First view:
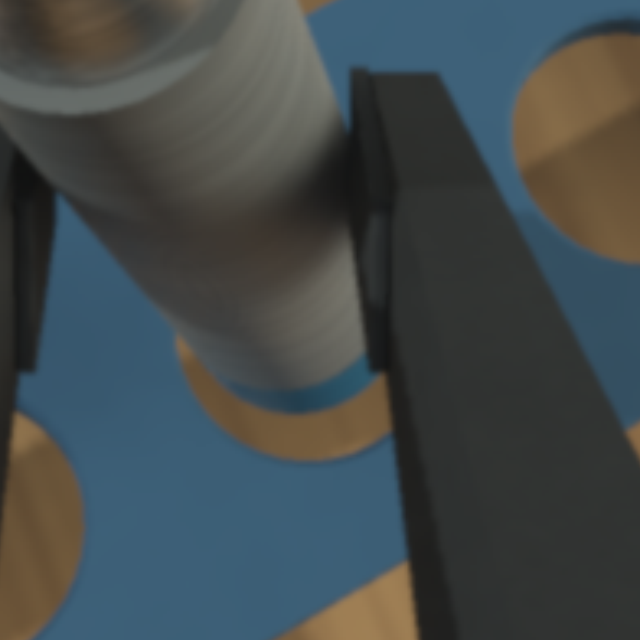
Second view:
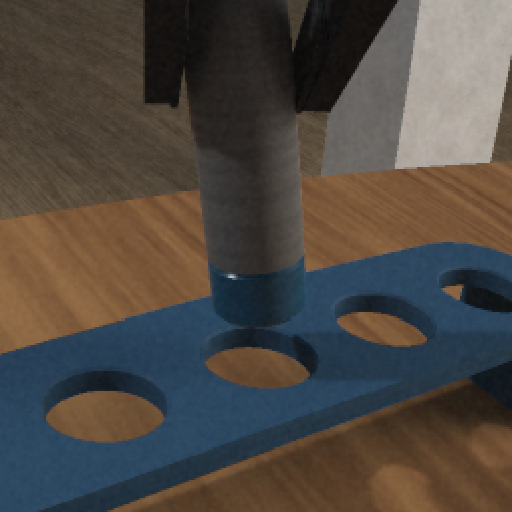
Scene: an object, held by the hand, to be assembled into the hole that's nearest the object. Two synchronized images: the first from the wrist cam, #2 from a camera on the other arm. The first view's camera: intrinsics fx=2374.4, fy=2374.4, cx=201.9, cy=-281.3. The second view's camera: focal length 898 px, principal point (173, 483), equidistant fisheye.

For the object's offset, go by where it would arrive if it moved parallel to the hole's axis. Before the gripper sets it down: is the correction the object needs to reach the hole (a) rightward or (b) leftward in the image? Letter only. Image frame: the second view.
a
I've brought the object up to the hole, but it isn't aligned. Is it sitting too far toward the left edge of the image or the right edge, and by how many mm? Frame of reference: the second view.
The left edge, 0.9 mm
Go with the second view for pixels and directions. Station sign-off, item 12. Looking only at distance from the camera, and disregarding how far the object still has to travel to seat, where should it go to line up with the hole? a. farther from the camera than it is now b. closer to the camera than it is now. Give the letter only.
a
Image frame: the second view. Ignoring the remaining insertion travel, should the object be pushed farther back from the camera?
Yes.
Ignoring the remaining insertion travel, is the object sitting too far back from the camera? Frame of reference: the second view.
No.
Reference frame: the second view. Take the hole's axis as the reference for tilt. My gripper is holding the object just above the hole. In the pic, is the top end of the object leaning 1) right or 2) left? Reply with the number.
2
